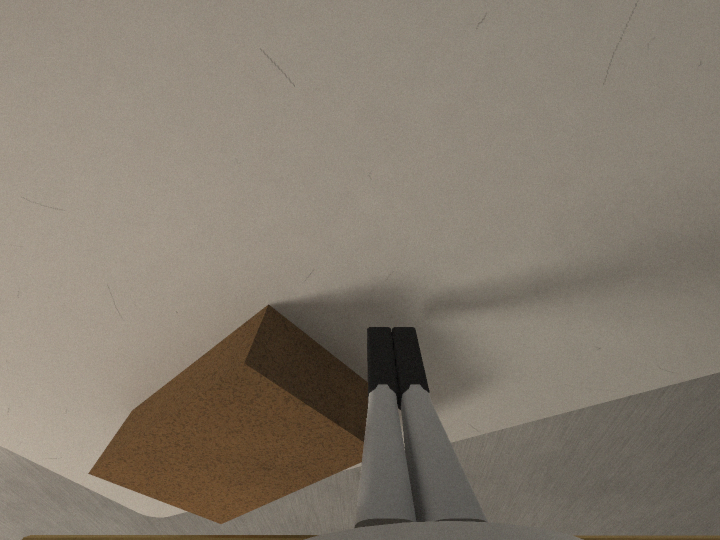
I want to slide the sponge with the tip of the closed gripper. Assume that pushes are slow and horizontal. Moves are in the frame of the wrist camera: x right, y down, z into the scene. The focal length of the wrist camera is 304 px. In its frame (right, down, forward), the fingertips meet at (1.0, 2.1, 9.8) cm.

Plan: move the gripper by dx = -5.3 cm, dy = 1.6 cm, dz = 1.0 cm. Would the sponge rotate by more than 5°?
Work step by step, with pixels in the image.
The push goes from (390, 336) to (238, 374).
In the image, it goes mostly left.
The center of mass is at (241, 429).
The push's line passes above the center of mass.
Pushing left, above the center of mass, turns it counterclockwise.
Answer: Yes
